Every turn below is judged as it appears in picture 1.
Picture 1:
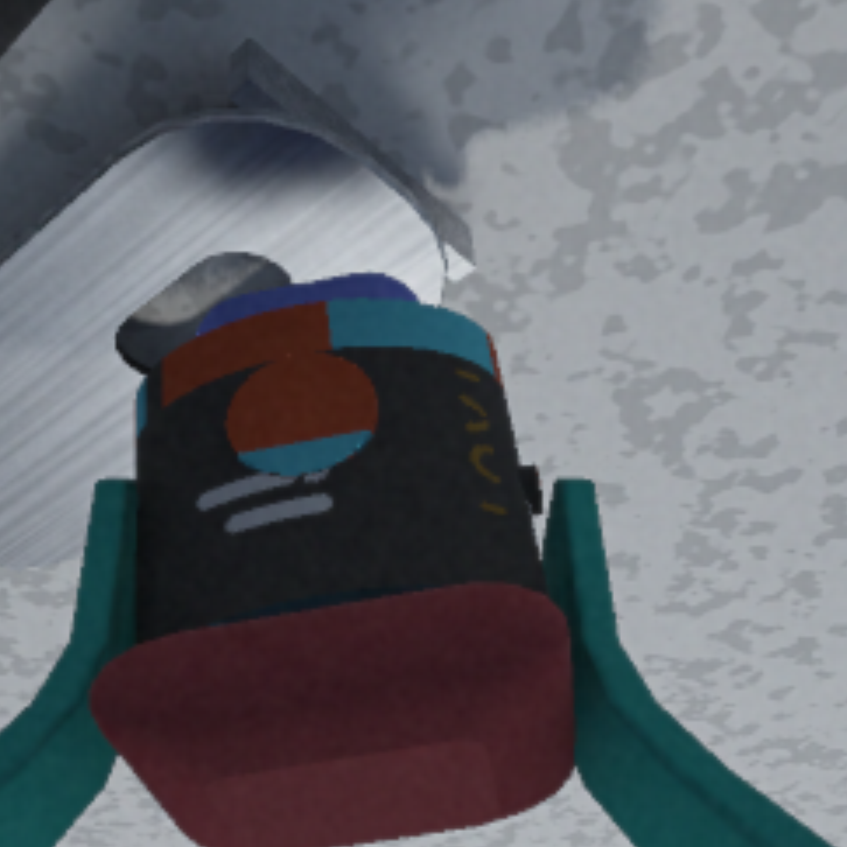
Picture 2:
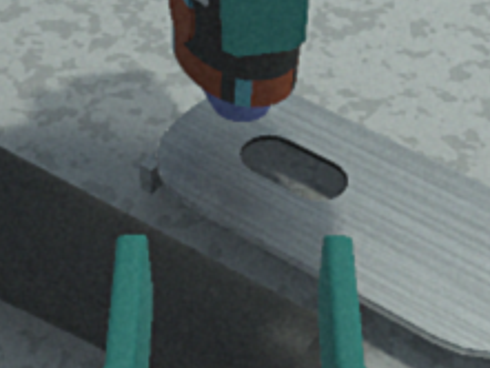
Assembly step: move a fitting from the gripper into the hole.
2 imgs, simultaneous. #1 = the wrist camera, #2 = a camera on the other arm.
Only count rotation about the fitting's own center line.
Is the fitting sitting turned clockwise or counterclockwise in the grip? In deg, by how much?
Counterclockwise, 10 deg

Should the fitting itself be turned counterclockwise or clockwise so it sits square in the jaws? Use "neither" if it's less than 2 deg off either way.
Clockwise

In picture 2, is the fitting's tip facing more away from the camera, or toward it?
Away
